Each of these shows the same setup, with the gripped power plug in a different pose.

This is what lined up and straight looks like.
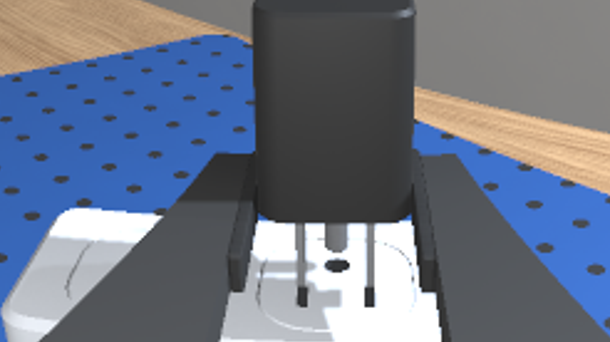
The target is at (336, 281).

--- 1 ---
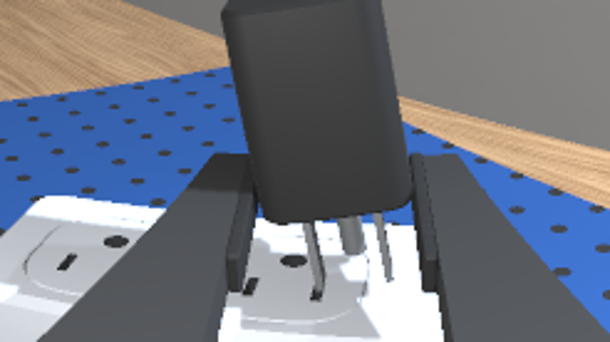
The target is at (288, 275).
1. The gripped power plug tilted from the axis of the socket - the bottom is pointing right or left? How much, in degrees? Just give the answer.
9° right

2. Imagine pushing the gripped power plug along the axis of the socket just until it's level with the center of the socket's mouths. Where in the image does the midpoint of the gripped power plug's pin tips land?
(355, 275)

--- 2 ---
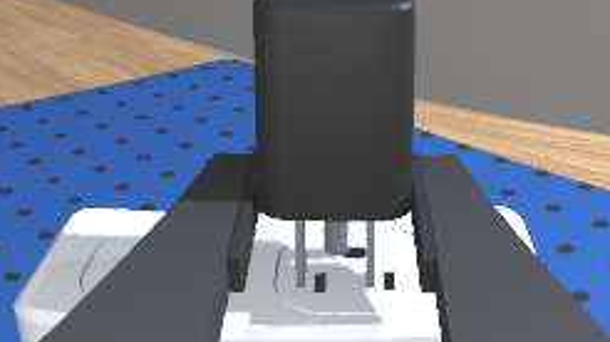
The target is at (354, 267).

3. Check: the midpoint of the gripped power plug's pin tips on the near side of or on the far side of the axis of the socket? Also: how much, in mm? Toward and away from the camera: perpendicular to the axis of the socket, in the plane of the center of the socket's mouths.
0 mm

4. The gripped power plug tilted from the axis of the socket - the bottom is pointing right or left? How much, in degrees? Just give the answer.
2° left

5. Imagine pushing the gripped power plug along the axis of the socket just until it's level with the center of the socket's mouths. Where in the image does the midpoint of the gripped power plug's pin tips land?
(335, 267)

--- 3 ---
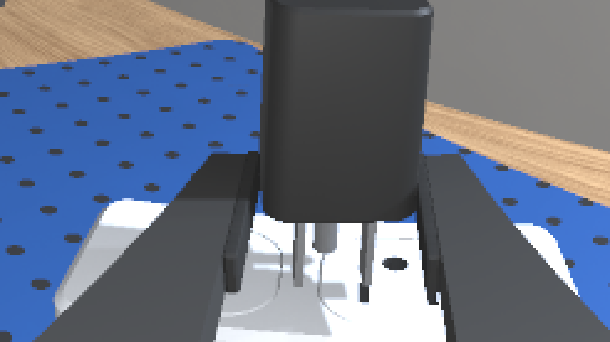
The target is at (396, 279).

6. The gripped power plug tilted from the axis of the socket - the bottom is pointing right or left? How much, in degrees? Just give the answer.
0°

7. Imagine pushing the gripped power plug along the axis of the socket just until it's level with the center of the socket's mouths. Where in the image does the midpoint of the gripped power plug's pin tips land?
(327, 276)

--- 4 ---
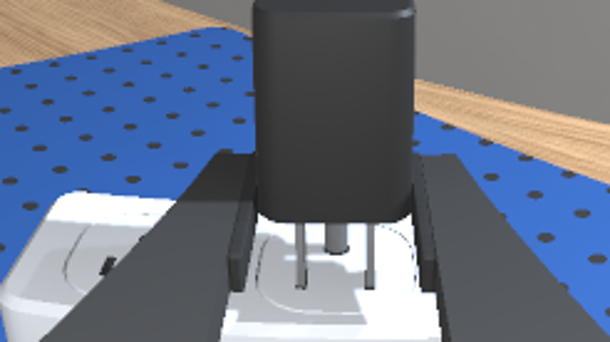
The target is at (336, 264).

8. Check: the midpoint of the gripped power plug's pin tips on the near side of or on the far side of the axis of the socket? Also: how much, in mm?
0 mm

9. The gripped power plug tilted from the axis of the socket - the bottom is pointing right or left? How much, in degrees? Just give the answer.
0°

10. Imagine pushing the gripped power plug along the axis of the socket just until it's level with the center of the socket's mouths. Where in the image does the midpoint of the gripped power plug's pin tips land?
(336, 264)

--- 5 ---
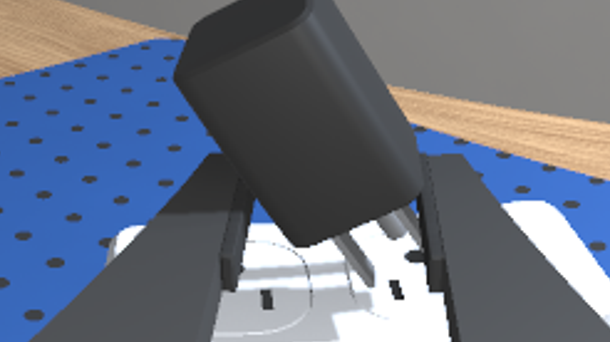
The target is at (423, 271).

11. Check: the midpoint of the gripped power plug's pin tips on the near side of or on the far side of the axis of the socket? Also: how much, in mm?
2 mm to the near side

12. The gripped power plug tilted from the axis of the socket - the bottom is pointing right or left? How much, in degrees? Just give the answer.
28° right

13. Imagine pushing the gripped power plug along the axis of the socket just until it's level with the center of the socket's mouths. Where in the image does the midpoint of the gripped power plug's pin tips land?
(400, 275)

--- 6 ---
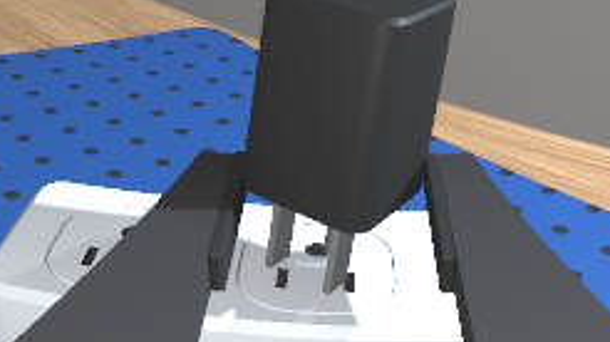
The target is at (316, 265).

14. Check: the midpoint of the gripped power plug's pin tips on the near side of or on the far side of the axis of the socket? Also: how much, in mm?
2 mm to the near side

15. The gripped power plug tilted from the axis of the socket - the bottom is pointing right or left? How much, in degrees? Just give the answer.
6° left

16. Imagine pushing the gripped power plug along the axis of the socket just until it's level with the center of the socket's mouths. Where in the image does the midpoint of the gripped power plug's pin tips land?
(319, 270)

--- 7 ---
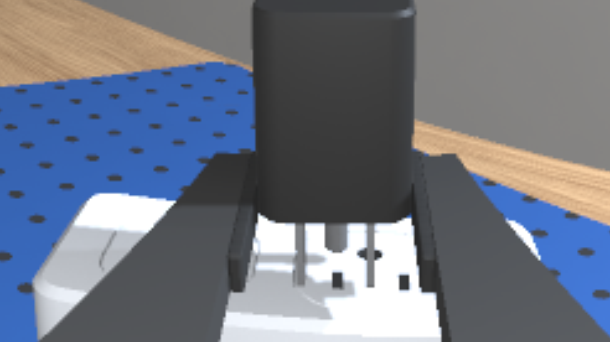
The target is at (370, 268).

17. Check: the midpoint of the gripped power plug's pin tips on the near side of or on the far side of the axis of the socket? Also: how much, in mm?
3 mm to the near side

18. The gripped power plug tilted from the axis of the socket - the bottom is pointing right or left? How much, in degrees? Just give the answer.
3° right

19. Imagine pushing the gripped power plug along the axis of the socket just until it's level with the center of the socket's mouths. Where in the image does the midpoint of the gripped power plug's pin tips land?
(335, 273)
